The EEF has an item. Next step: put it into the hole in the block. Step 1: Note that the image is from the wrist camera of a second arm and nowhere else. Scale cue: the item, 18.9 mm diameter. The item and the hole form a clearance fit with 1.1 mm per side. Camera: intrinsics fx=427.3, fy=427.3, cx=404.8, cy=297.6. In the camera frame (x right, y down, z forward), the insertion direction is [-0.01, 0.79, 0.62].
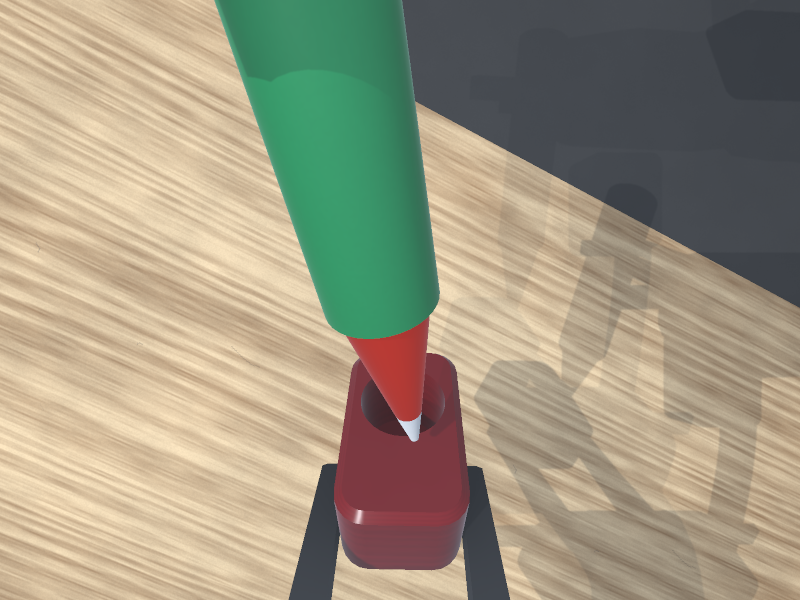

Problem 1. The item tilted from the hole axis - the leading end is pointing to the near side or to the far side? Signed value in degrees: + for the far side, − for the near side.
0
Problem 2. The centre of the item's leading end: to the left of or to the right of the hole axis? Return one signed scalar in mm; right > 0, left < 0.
3
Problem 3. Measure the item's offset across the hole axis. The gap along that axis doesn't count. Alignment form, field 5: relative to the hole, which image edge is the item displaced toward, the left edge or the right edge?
Right edge
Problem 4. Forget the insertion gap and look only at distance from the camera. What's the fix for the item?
Move it away from the camera.
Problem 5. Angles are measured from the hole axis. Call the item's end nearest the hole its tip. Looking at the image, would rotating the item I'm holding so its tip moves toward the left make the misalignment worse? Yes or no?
No
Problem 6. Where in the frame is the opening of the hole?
[403, 399]
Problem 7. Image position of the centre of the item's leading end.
[414, 437]
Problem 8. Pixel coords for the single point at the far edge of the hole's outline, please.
[404, 368]
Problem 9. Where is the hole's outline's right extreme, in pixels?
[445, 400]
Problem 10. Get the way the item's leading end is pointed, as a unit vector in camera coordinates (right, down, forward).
[0.15, 0.78, 0.60]
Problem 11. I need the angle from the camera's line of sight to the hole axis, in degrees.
39°
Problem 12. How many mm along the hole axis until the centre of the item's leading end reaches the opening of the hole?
6 mm
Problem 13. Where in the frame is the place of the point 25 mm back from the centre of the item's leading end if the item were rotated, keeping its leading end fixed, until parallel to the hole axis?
[418, 356]
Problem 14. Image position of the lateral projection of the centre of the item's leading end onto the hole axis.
[403, 384]
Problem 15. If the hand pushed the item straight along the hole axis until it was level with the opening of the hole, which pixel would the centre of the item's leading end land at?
[413, 452]
